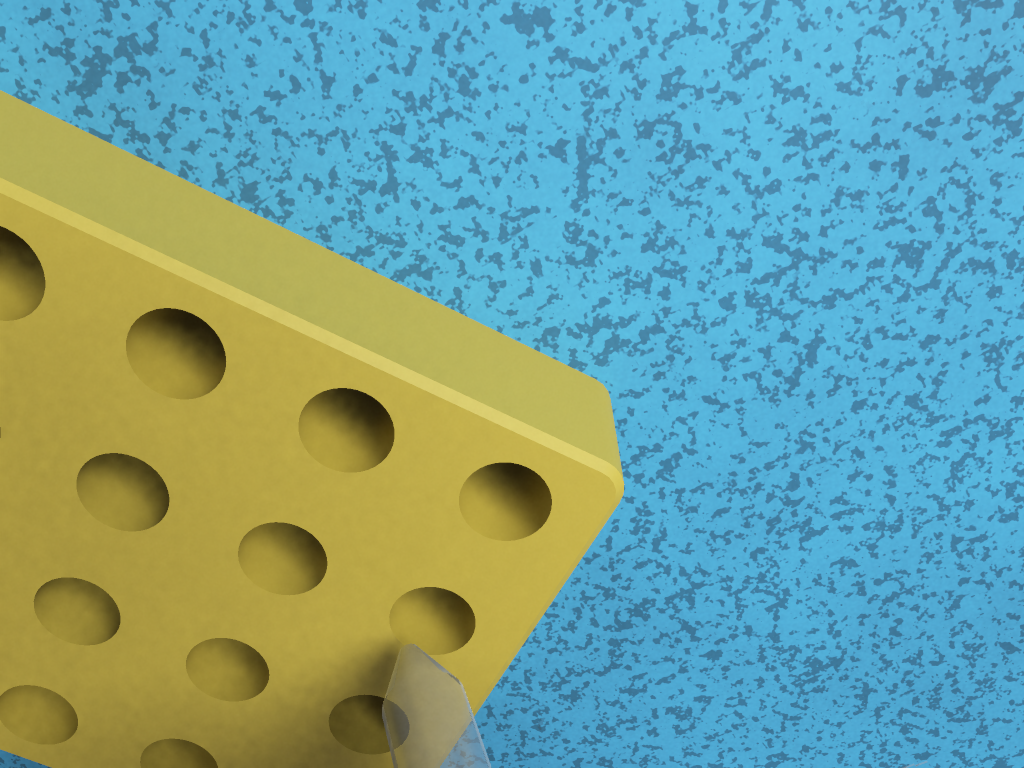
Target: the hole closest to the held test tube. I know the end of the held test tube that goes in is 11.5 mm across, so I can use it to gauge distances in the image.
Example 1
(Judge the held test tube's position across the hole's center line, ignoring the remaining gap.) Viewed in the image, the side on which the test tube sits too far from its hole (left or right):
Left
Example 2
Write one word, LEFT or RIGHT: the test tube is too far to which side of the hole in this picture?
LEFT
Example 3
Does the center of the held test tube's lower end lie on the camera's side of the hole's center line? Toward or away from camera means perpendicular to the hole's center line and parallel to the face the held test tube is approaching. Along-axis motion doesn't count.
No
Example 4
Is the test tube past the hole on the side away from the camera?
Yes
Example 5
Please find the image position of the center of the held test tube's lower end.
(408,651)
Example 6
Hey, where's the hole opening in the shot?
(432,621)
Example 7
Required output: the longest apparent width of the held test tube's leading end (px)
20 px
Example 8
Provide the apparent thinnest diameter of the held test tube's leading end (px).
15 px
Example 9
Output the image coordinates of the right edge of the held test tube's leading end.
(418,650)
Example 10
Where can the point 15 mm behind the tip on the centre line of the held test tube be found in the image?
(431,730)
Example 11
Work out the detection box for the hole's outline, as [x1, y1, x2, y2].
[389, 587, 475, 654]
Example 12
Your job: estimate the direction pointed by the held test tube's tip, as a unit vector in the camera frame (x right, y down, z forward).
[-0.29, -0.43, 0.85]
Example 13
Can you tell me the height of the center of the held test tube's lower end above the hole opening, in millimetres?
4 mm
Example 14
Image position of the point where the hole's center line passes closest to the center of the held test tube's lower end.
(429,642)
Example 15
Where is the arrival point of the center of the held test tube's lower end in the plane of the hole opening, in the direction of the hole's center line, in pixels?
(412,630)
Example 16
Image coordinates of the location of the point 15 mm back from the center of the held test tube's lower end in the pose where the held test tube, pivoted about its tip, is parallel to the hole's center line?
(394,732)
